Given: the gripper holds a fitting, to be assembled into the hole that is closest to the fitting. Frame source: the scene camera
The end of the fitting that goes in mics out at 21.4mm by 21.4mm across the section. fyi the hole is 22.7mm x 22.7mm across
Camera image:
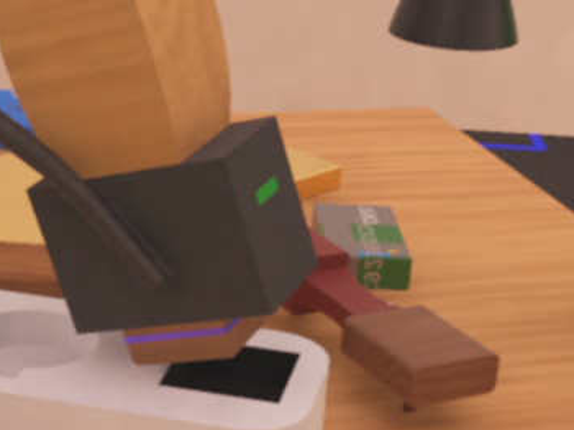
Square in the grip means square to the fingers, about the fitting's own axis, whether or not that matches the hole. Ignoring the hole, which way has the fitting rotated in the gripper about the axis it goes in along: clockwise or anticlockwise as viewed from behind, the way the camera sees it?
anticlockwise
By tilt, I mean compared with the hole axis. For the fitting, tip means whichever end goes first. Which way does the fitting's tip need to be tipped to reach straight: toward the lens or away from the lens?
Away from the lens, by 3°.
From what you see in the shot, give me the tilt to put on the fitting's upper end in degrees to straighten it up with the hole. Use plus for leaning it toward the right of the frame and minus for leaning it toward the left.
20°
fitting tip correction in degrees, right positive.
-20
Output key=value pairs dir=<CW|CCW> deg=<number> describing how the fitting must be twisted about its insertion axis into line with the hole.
dir=CCW deg=13
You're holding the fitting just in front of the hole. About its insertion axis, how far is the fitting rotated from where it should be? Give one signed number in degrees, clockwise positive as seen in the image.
+13°
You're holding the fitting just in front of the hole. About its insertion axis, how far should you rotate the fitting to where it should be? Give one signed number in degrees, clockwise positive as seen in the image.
-13°
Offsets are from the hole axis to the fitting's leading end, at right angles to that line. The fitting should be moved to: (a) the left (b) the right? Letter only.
b
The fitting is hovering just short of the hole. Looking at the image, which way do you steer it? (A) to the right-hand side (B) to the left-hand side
A
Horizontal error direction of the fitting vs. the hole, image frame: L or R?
L
